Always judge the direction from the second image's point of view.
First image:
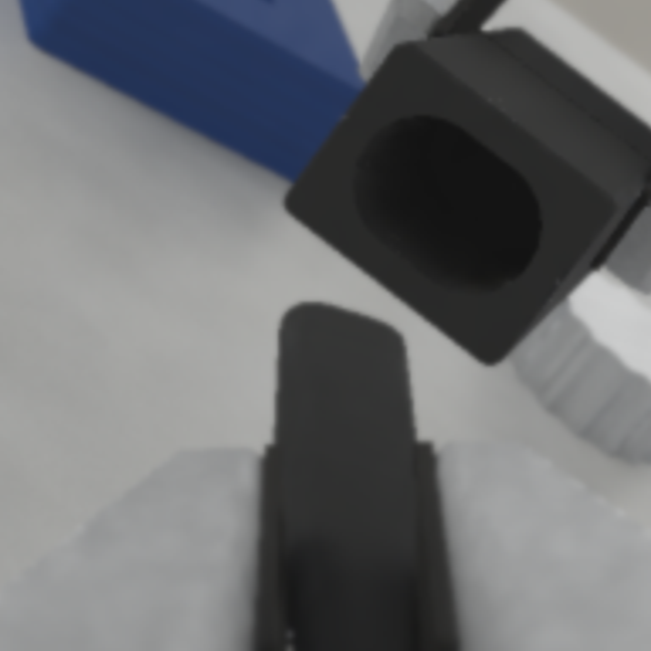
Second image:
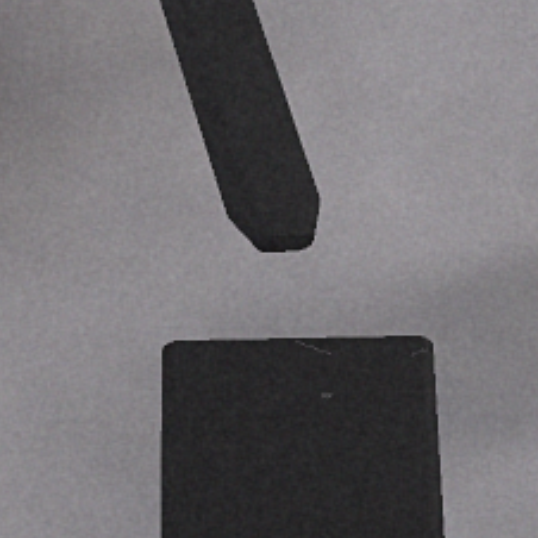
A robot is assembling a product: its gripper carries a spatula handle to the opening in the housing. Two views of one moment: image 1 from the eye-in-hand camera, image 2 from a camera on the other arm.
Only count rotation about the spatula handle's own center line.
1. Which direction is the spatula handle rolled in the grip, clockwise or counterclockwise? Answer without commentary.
counterclockwise
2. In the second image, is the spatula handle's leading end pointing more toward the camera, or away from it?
toward
